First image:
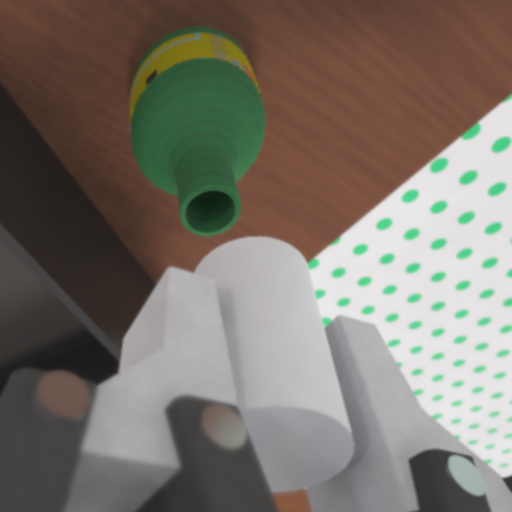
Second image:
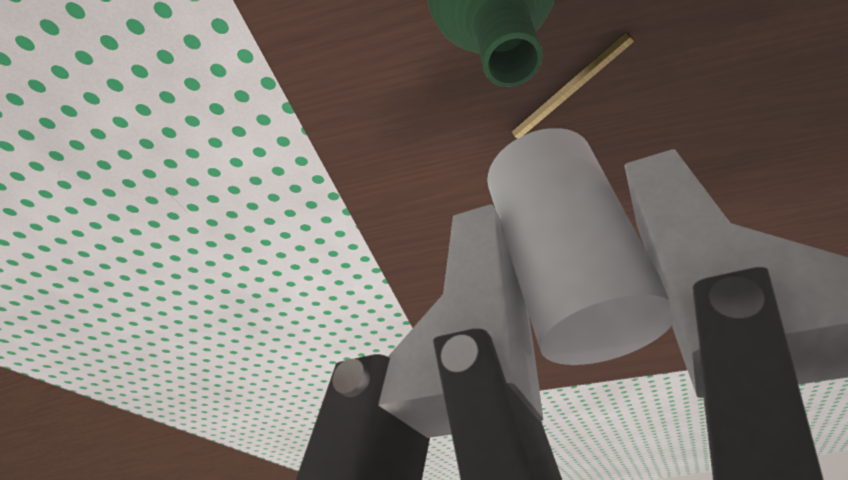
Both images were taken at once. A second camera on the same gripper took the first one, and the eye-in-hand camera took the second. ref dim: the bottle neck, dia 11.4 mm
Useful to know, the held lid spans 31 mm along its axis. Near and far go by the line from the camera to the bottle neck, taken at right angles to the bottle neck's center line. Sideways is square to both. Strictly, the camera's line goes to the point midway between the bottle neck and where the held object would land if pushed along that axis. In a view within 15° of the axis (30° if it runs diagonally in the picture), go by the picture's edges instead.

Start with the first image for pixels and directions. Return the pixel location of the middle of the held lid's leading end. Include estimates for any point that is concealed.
x=249, y=283
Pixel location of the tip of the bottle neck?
x=210, y=212
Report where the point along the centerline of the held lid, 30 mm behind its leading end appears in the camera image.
x=270, y=447
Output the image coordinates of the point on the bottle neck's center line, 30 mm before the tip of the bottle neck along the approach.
x=230, y=328
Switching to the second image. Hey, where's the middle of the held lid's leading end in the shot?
x=538, y=169
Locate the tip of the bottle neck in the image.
x=513, y=61
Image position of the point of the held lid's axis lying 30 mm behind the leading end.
x=604, y=327
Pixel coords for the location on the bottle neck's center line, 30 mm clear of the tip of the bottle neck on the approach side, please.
x=544, y=171
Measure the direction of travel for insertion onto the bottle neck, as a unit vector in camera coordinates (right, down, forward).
[-0.05, -0.78, 0.63]
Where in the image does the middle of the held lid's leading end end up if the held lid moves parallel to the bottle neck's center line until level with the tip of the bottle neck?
x=514, y=84
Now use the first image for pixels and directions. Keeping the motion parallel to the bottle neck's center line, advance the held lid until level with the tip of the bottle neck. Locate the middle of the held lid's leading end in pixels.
x=229, y=193
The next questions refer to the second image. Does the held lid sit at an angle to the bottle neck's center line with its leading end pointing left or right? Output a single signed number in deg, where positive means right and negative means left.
-5
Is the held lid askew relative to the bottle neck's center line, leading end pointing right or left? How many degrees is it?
left, 5°
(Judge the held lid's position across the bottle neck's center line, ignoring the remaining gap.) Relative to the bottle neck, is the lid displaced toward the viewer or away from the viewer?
Away from the viewer
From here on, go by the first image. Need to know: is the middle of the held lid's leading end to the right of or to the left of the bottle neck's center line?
right
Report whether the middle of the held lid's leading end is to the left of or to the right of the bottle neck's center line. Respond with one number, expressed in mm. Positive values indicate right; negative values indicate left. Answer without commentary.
4.0
